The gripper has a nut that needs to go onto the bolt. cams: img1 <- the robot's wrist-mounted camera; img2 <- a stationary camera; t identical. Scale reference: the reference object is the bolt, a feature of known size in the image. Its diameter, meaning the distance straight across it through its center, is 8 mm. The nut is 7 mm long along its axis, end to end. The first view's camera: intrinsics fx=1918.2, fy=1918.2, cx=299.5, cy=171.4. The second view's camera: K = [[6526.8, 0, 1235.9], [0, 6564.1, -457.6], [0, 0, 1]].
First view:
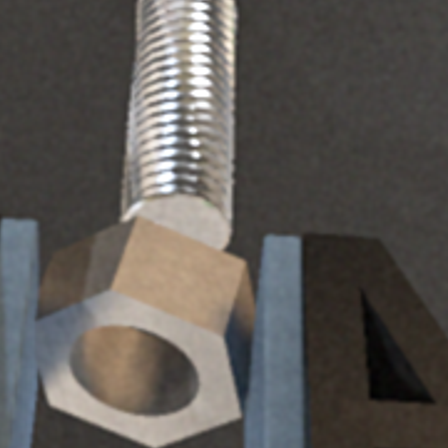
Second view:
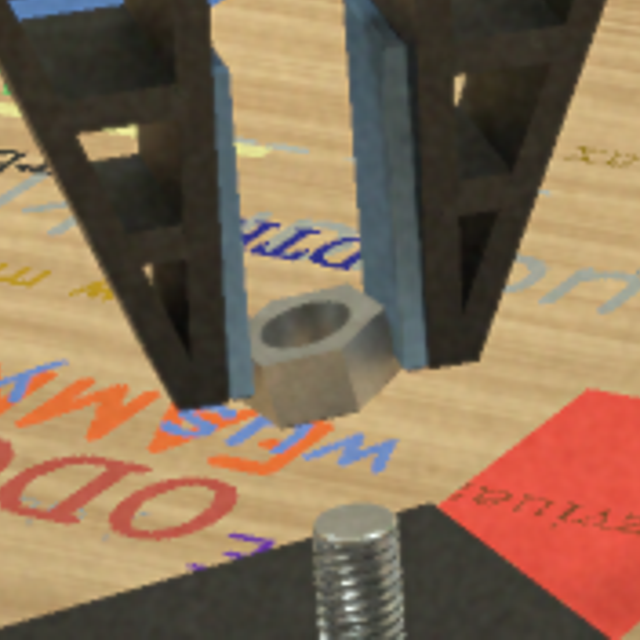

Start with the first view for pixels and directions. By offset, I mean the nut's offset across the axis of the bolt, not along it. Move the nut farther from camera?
Yes
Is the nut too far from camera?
No
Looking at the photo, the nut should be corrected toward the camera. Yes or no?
No
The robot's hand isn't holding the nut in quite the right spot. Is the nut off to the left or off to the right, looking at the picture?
It's off to the left.
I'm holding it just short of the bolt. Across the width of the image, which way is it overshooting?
To the left.
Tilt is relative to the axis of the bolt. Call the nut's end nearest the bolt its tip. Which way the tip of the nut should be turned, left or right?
It should be turned to the left.
